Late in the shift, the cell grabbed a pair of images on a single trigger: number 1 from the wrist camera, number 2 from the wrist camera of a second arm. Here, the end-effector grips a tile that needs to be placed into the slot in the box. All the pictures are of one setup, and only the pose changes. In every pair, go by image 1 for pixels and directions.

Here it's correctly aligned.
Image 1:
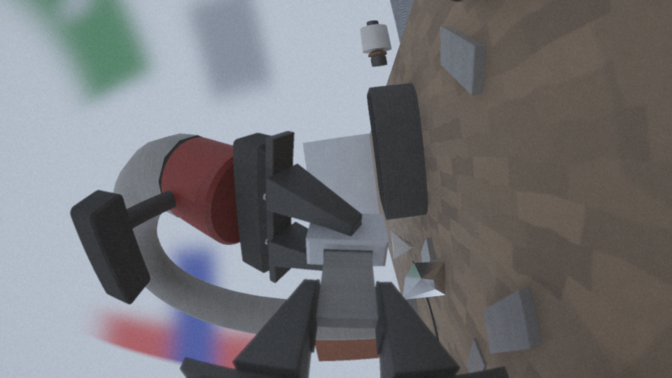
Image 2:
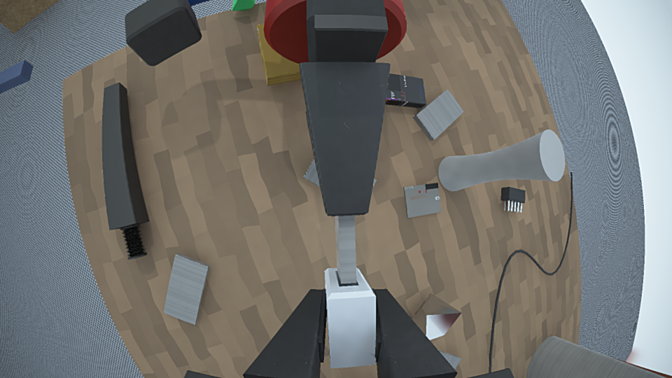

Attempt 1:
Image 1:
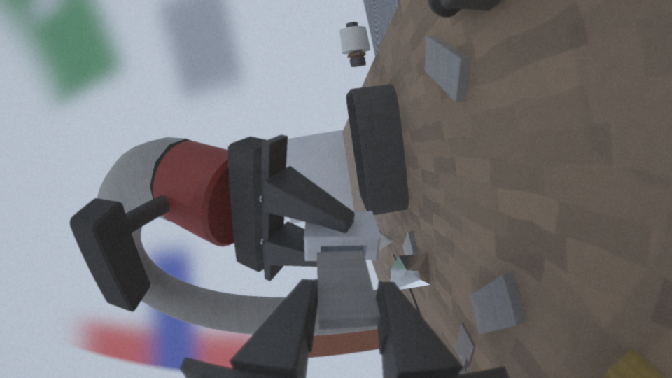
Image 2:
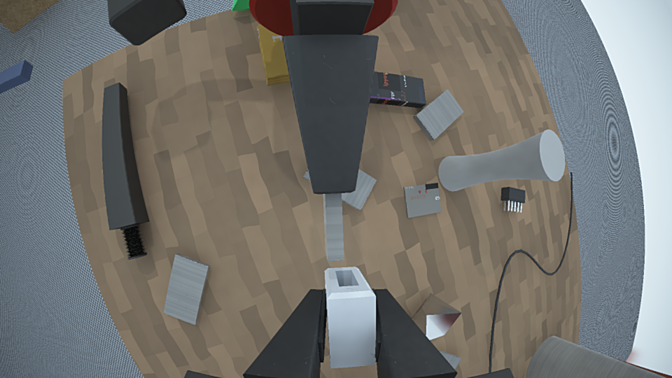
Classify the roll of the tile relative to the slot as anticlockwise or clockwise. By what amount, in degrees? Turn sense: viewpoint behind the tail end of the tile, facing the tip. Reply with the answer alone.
1° anticlockwise

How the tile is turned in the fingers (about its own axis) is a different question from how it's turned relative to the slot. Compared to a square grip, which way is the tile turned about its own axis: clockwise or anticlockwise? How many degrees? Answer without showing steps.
0°

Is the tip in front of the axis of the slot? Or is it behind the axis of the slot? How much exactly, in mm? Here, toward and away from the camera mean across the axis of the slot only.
5.4 mm in front

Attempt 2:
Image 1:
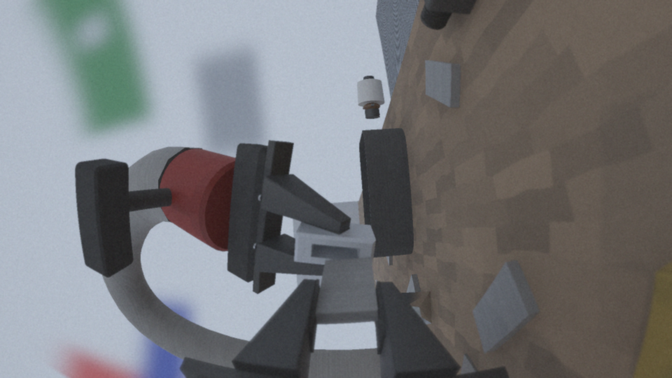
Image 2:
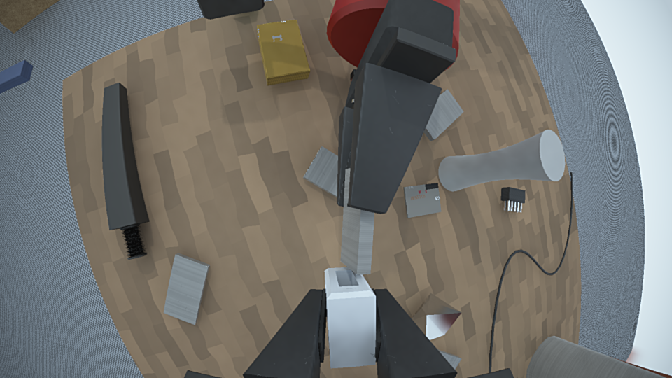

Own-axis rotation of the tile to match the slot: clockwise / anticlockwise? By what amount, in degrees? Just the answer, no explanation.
12° clockwise

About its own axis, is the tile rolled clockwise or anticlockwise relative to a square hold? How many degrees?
8° anticlockwise

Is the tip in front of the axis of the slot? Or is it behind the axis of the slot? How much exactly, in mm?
5.5 mm behind

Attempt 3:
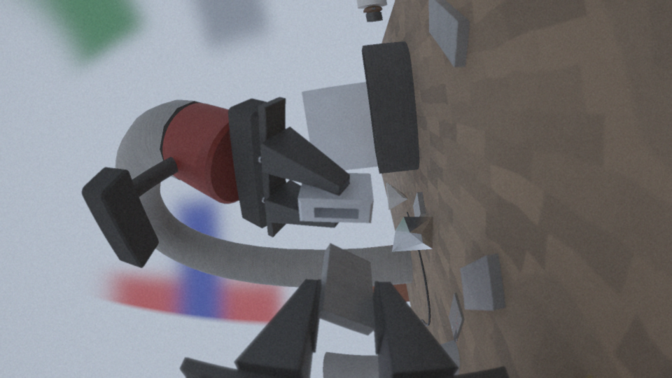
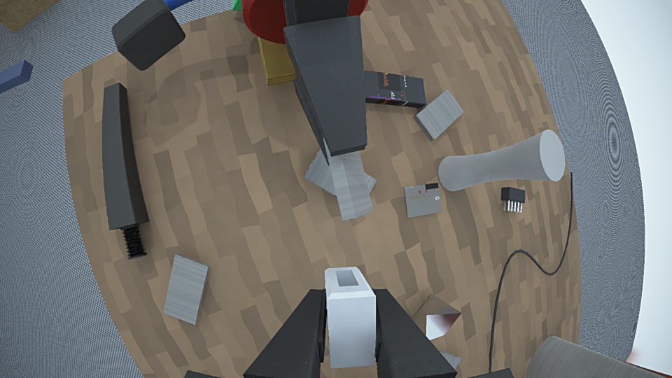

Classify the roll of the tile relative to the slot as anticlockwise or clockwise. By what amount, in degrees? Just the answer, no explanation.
28° clockwise

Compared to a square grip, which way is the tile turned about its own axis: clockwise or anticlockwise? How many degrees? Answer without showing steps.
28° clockwise

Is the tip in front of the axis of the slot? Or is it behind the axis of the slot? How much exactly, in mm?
7.8 mm behind

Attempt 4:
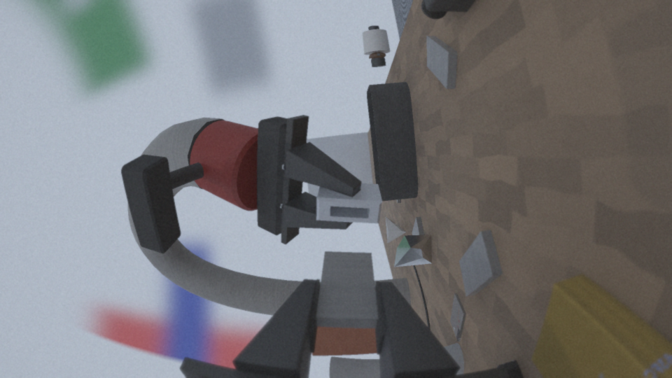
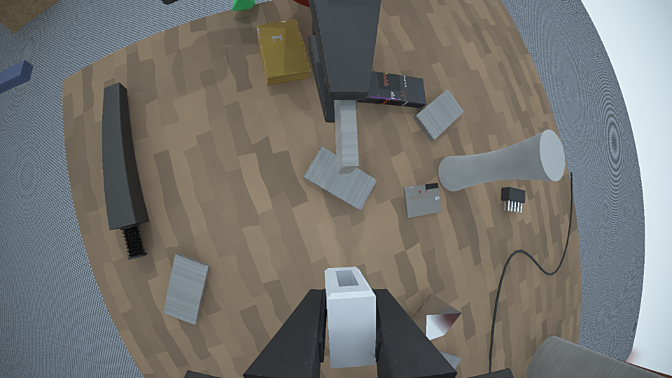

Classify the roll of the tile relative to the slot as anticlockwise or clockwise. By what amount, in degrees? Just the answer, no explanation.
2° anticlockwise

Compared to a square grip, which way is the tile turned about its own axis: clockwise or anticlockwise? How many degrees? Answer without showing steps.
0°

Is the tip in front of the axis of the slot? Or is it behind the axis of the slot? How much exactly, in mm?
2.0 mm behind
